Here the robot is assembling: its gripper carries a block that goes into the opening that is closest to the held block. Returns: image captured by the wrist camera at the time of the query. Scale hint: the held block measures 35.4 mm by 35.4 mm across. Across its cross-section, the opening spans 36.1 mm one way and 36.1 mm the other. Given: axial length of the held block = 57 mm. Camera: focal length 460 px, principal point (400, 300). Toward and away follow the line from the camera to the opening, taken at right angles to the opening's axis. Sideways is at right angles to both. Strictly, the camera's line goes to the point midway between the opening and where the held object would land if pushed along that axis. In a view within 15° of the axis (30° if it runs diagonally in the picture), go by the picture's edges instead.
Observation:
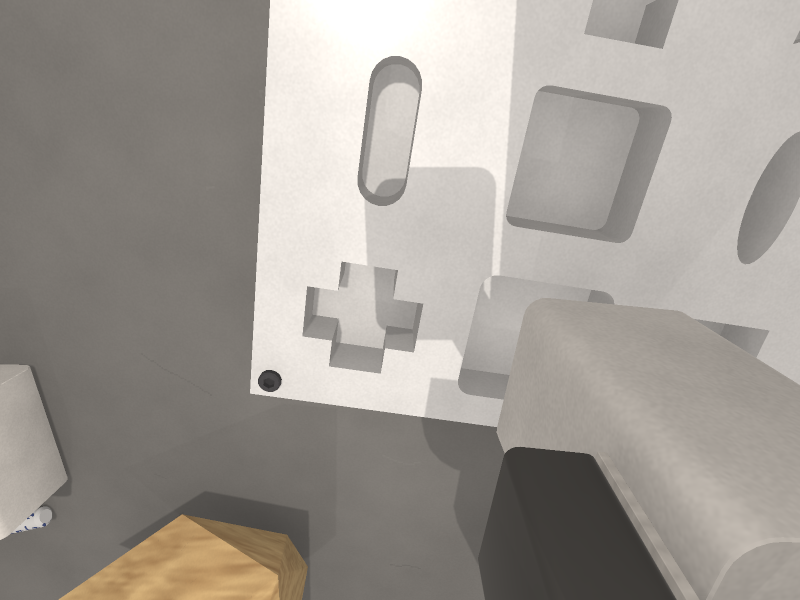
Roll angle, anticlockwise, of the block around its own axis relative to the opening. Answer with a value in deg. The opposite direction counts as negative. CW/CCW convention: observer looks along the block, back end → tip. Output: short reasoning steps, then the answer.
Across its tip, its midline runs from (568, 446) to (612, 303)
Matched to the opening, that would run from (565, 446) to (615, 304)
So it's rolled about 2° anticlockwise
So: 2
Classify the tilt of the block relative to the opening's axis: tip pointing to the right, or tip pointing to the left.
Left
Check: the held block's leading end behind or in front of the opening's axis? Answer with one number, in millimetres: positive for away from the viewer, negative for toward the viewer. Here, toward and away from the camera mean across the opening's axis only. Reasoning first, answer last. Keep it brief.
Tip at (589, 379), opening at (533, 345)
Gap along the axis ≈ 26.1 mm
Pushed straight in, it lands at (551, 329)
Its miss has a component of 4.8 px toward the viewer
Scale that way ≈ 3.27 px/mm
Offset = 4.8 / 3.27 = 1.5 mm
So: -1.5
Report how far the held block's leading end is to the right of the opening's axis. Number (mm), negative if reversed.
6.4
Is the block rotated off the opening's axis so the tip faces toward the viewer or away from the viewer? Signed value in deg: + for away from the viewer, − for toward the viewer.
-2
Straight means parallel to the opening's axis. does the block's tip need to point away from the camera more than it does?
yes
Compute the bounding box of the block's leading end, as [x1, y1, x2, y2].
[493, 295, 694, 451]
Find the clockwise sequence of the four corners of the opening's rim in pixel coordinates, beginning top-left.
(483, 272), (619, 293), (577, 409), (455, 392)
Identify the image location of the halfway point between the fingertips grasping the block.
(713, 526)
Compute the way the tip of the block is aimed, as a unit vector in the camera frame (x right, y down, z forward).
[-0.06, -0.37, 0.93]
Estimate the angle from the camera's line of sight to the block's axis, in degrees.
40
